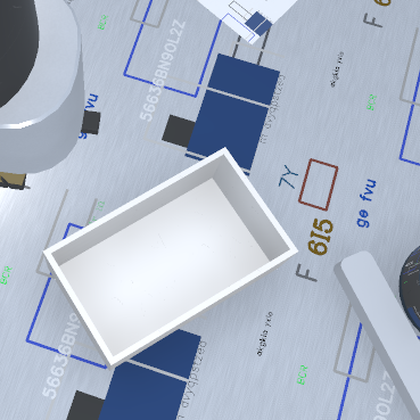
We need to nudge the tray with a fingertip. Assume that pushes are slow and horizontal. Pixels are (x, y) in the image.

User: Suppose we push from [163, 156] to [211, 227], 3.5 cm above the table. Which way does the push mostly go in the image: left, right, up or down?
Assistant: down

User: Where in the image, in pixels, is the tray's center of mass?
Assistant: [165, 262]

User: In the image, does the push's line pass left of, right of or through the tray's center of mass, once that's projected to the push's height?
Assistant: Right of it

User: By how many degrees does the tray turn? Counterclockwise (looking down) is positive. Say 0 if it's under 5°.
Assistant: -29
